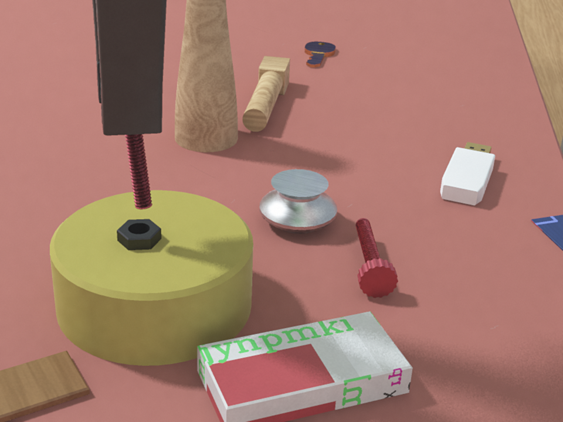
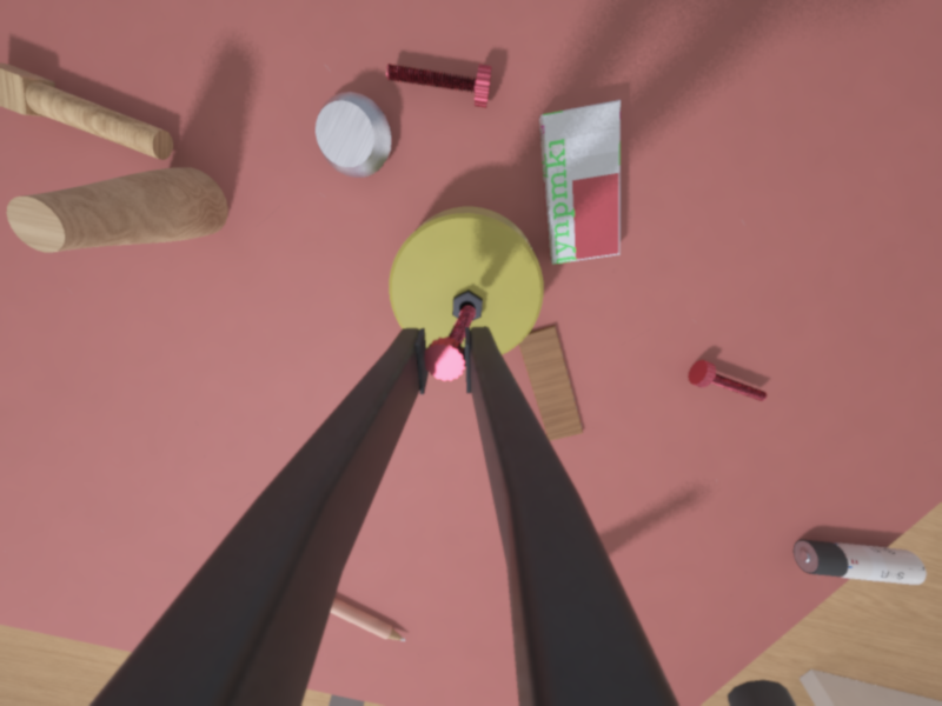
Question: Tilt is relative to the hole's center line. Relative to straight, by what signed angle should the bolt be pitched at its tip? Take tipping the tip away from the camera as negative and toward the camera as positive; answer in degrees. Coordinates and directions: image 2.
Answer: -5.8°
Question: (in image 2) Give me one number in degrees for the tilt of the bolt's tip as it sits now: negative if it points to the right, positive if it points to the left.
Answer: -8.7°
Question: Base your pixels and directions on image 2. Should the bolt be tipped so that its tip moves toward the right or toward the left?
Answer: Its tip should move toward the left.
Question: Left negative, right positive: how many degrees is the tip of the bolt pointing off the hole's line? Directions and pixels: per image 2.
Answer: 8.7°
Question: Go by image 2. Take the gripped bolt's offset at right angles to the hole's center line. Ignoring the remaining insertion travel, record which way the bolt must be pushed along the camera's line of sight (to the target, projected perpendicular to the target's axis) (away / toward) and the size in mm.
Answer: Away, 2.0 mm
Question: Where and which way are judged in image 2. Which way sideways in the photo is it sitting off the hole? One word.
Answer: right
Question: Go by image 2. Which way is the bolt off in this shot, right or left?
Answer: It's off to the right.
